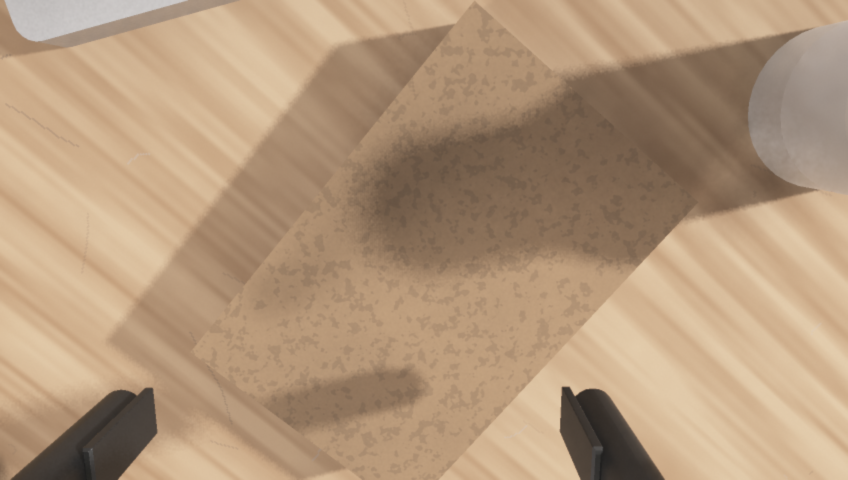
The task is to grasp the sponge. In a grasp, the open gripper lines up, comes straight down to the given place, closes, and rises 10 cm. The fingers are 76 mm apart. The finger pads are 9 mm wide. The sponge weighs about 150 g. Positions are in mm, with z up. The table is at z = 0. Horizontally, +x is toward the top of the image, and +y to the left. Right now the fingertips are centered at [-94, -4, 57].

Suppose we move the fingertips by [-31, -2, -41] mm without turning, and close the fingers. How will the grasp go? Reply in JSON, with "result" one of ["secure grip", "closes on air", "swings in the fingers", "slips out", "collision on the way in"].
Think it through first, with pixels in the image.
Open fingertips: [243, 443] and [530, 442]
Their height above the table: 17 mm
Way in: clear.
The fingers overlap it by 12 mm from their tips.
They meet a corner or a slope.
That's too steep for friction to hold.
Answer: {"result": "slips out"}
